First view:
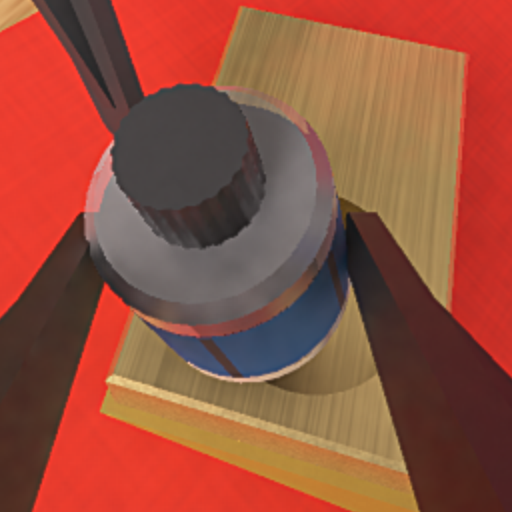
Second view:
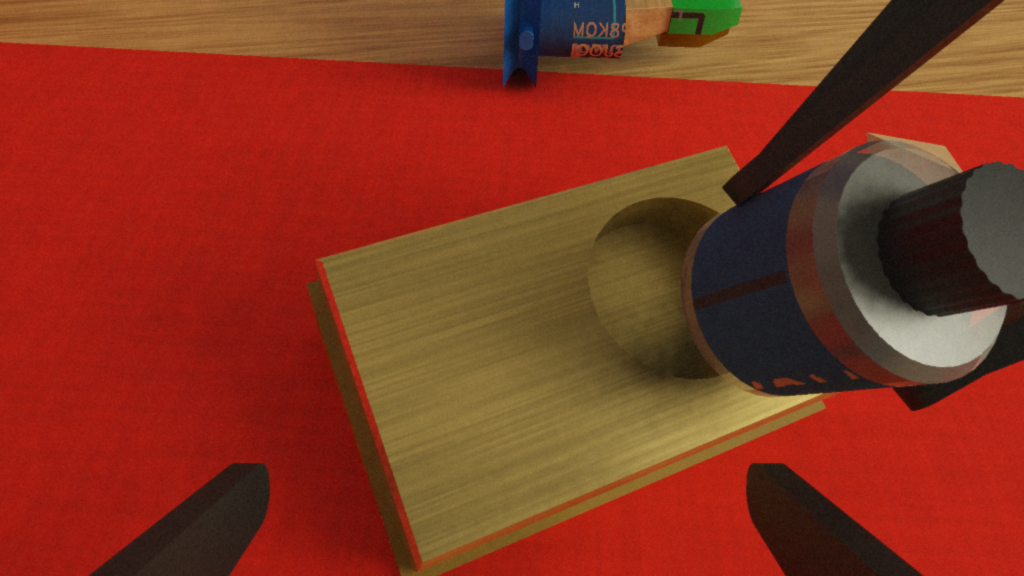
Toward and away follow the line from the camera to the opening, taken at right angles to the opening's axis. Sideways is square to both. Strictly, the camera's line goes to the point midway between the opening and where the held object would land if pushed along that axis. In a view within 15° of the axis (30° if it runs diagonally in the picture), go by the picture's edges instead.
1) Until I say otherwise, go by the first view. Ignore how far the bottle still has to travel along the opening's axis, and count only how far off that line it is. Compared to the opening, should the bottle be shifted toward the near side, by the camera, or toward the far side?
Toward the far side, 5.2 mm.
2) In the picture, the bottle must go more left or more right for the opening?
More right
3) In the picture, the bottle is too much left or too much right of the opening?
Too much left
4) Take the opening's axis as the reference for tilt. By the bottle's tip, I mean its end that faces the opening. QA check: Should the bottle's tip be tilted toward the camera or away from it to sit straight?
The tip should be tilted 4.8° toward the camera.
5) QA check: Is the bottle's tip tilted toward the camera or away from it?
The tip is tilted 4.8° away from the camera.
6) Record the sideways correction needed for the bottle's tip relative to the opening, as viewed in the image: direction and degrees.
Left, 11.8°
